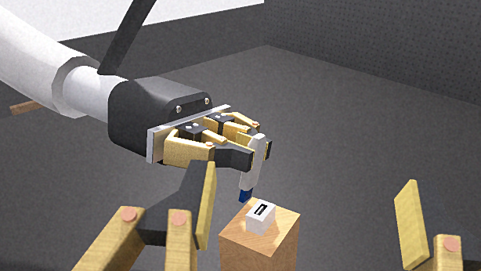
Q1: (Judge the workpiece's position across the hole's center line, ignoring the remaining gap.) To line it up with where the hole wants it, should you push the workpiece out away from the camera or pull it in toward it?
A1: Pull in
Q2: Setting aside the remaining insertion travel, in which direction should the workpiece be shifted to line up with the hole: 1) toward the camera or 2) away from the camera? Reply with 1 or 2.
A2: 1
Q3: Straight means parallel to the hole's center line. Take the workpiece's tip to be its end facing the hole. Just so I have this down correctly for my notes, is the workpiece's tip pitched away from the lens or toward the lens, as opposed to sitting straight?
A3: Toward
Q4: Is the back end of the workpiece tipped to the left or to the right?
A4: right
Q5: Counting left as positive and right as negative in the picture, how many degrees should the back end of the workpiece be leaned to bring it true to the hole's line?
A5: 12°
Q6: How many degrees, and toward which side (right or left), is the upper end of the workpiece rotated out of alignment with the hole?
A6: 12° to the right
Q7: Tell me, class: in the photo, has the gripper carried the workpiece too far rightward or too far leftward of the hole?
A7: It has carried it too far leftward.
